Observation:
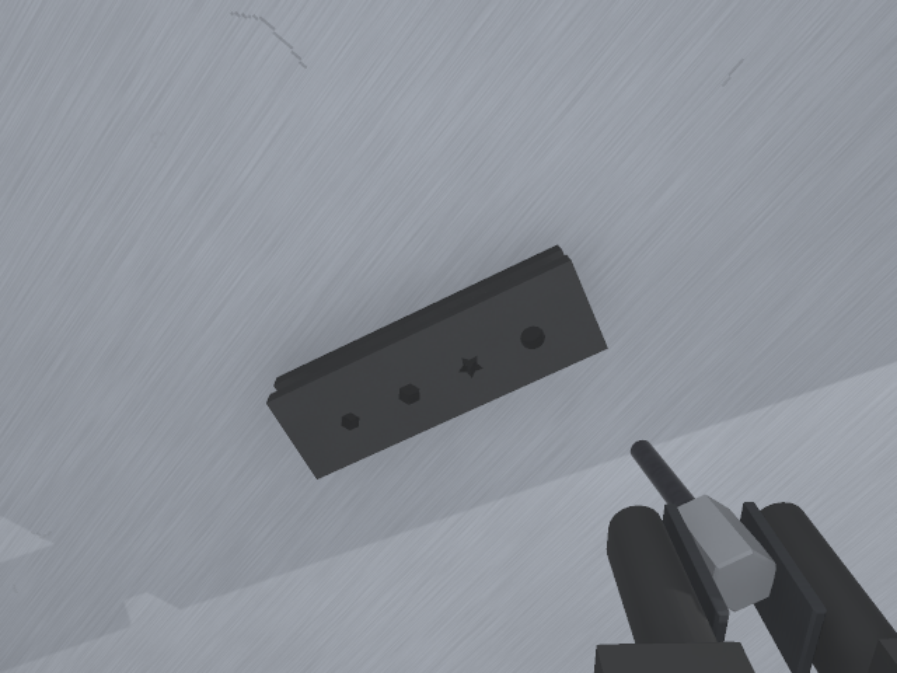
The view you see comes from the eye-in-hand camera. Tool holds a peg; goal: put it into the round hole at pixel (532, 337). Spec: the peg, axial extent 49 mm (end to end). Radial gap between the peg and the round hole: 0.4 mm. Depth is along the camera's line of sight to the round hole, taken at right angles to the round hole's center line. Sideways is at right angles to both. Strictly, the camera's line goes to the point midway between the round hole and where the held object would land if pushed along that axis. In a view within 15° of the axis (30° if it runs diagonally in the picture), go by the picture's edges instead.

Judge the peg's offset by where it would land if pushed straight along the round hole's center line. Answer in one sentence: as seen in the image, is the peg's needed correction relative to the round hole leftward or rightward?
Its needed correction is leftward.
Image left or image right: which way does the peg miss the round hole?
Image right
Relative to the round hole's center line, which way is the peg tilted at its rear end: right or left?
right
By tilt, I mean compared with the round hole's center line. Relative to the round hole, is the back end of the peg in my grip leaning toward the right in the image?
Yes
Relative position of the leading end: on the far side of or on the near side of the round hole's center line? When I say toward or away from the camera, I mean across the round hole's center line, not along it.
far side
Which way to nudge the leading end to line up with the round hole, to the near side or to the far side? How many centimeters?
near side, 3.33 cm
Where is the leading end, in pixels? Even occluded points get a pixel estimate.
(641, 449)
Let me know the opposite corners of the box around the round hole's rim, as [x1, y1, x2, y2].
[520, 326, 545, 349]
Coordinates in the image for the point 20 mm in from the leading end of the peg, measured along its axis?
(676, 494)
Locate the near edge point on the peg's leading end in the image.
(636, 441)
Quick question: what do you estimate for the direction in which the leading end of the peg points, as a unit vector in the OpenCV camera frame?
[-0.12, -0.34, 0.93]
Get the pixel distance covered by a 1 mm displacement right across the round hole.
3.9
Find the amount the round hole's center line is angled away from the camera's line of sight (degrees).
24°
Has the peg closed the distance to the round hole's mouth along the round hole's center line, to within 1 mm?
no
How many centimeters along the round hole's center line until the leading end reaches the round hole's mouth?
1.74 cm
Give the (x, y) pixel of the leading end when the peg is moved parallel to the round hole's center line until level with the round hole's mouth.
(620, 416)
